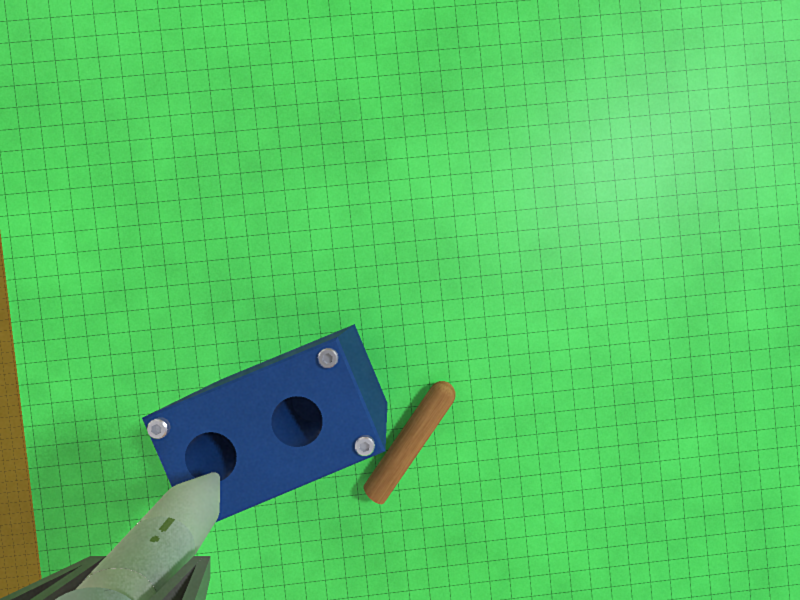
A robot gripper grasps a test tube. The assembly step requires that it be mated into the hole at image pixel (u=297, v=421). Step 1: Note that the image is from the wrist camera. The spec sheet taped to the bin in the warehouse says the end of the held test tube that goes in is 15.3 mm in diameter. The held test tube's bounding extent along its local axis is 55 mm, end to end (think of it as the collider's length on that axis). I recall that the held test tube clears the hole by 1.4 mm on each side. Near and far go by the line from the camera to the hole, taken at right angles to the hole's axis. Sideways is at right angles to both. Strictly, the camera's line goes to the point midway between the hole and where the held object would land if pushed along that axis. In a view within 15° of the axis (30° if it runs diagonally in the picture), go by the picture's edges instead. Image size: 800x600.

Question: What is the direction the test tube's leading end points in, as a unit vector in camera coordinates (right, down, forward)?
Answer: [-0.10, -0.06, 0.99]
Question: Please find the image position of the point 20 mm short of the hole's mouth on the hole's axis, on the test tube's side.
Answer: (277, 447)
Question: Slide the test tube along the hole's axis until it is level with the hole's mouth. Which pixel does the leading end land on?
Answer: (235, 456)
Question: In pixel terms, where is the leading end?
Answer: (213, 478)
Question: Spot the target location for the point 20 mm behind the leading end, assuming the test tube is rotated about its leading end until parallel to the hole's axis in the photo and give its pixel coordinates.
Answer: (169, 522)
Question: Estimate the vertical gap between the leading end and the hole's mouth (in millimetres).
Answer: 14.1
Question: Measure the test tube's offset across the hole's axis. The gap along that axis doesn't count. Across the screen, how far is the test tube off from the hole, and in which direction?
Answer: 8.3 mm to the left
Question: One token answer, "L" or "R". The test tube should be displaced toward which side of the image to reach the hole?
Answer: R
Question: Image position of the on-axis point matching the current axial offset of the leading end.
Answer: (283, 438)
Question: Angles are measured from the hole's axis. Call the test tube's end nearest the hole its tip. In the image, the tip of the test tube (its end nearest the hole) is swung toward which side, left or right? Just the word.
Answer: left
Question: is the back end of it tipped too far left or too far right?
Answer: right
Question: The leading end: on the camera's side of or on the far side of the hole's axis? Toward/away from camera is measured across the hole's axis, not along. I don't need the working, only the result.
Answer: Far side
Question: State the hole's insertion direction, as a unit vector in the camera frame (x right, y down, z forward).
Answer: [-0.02, -0.01, 1.00]
